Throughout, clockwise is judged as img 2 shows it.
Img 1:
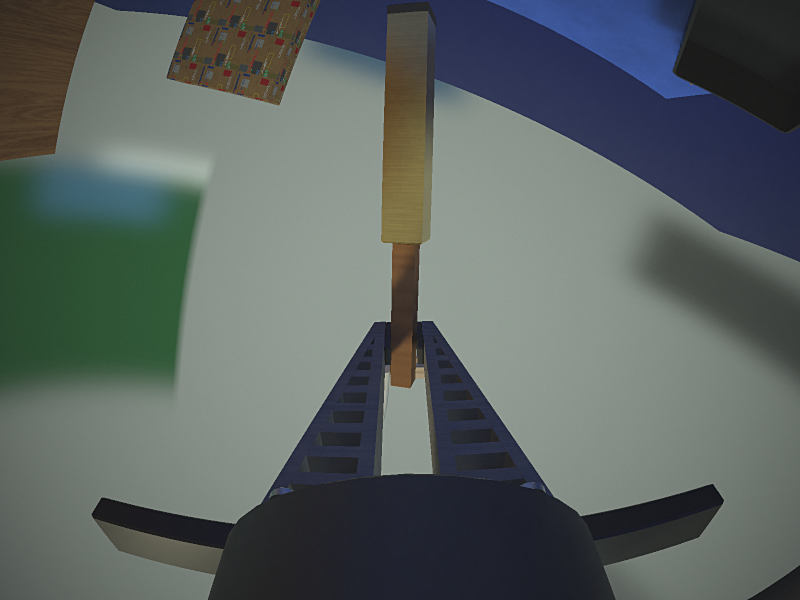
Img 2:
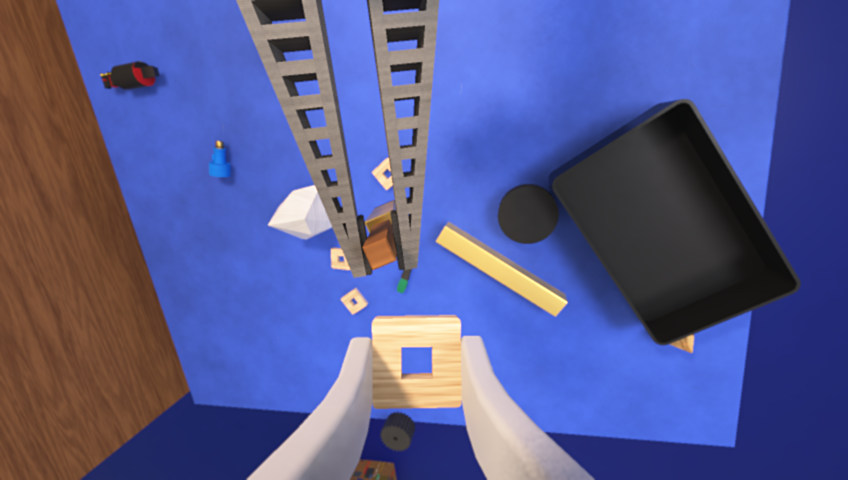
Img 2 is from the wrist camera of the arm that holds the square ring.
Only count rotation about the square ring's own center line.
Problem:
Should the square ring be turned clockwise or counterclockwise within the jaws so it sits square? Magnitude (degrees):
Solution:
0.0°
